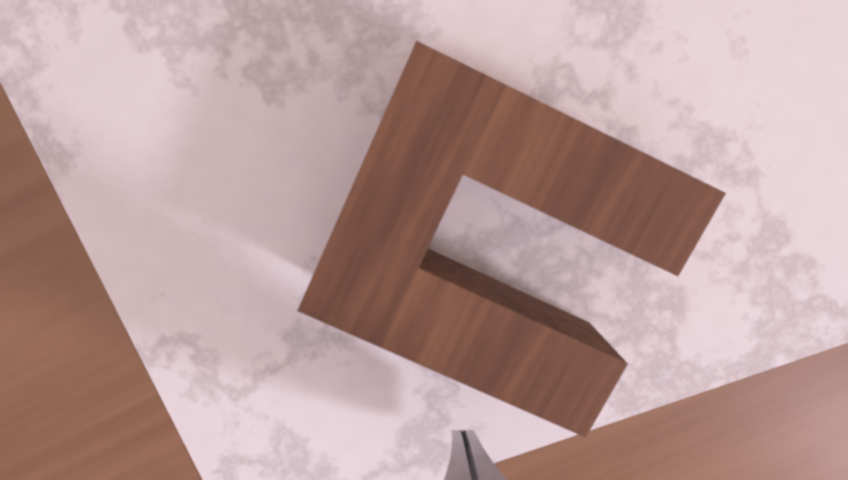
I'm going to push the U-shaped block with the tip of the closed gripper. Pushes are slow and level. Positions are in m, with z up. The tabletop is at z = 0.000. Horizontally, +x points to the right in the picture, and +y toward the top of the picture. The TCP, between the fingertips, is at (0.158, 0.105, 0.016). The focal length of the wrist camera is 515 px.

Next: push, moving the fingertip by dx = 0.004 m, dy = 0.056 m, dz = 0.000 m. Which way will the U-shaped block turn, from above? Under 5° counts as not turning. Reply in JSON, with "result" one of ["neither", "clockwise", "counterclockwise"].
{"result": "neither"}

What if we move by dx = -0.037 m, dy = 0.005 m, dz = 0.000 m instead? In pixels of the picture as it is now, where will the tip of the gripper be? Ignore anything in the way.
(348, 438)

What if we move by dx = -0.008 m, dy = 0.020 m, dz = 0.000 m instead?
(438, 393)

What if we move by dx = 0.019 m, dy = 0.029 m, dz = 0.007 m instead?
(527, 379)
